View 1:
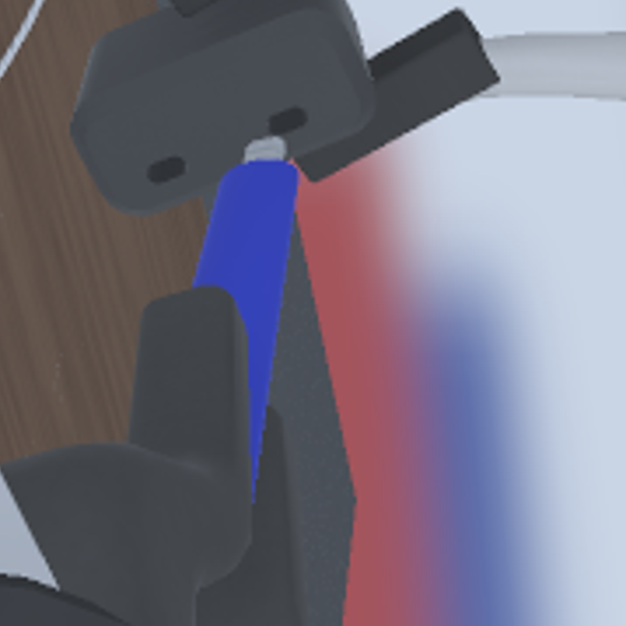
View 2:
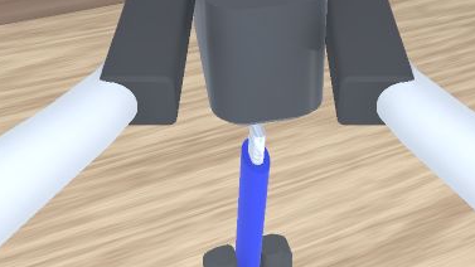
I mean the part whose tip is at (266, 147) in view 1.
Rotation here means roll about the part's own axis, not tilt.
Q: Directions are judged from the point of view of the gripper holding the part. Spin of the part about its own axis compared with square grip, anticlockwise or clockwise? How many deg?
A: 0°
